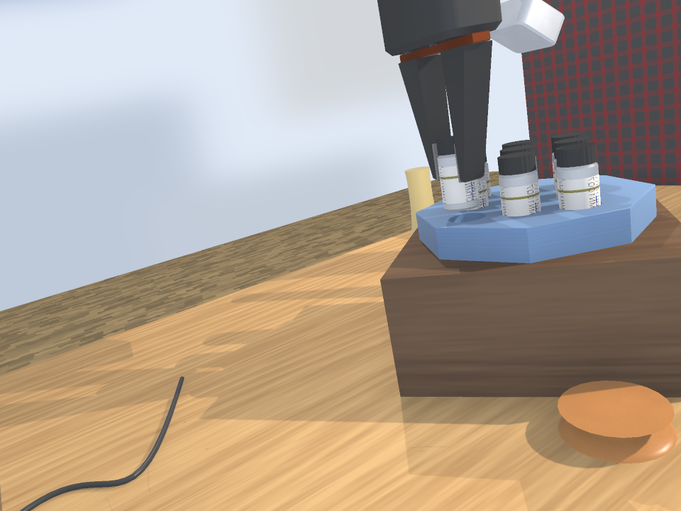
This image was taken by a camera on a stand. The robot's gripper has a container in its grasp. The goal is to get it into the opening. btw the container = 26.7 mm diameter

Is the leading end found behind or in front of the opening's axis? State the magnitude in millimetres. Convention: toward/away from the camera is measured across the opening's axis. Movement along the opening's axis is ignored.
Can't tell exactly from this view: somewhere between 4.0 mm in front and 11.0 mm behind. I'd look again from closer, or from another side.
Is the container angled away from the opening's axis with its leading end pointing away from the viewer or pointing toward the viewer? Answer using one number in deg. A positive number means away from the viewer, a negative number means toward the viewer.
-2
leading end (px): (461, 208)
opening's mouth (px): (467, 217)
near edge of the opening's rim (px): (467, 221)
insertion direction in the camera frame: [0.18, 0.95, 0.25]
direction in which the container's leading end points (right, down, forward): [0.17, 0.96, 0.22]
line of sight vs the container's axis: 80 degrees
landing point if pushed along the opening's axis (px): (462, 216)
